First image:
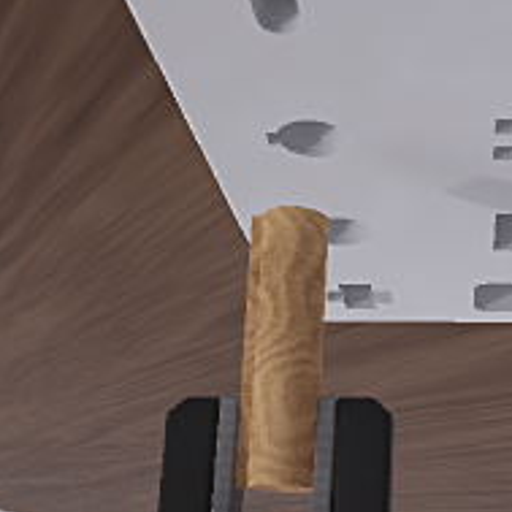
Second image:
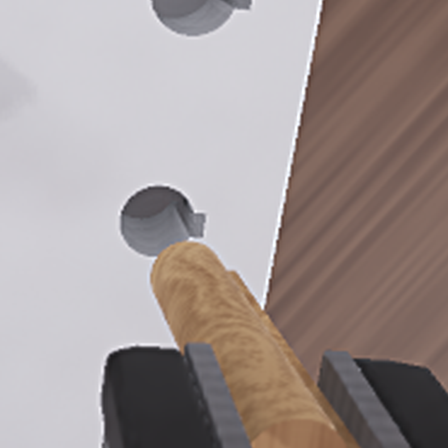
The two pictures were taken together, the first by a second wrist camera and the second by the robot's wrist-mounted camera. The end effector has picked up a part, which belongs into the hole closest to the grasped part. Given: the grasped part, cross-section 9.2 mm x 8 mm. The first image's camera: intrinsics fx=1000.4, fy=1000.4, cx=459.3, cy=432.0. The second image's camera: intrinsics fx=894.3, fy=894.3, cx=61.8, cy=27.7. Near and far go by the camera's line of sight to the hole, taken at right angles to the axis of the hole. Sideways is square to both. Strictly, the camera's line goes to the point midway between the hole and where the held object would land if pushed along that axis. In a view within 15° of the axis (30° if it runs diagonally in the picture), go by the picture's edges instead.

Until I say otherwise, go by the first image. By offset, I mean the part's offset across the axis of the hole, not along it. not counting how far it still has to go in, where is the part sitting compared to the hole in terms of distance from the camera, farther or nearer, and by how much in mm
nearer, 1 mm
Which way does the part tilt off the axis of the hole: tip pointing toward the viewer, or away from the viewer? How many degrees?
toward, 3 deg
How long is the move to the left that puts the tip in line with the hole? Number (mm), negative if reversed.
-2
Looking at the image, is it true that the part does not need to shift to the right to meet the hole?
No
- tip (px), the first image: (296,218)
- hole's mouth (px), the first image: (313,139)
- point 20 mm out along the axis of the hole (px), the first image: (306,287)
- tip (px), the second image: (186,276)
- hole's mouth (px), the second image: (157,221)
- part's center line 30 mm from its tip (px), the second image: (279,442)
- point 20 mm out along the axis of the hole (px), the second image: (192,304)
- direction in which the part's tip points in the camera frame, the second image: [-0.09, -0.14, 0.99]
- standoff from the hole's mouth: 11 mm
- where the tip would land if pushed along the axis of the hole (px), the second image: (167,232)
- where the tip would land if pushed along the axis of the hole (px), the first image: (300,134)
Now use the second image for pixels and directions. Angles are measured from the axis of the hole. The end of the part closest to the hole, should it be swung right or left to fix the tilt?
It should be swung right.
